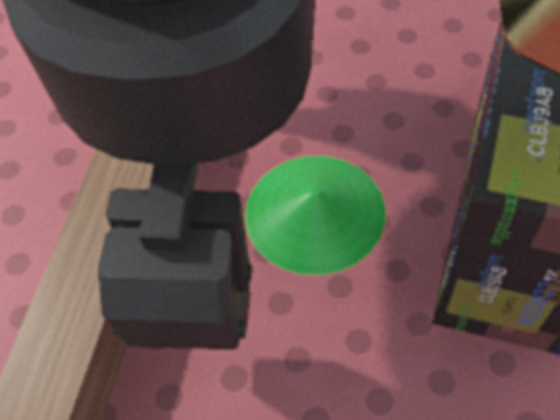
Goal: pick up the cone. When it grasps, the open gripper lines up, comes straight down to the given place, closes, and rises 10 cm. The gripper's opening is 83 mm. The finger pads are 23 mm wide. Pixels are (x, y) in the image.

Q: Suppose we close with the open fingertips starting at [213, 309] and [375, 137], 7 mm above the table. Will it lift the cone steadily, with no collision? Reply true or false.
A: false
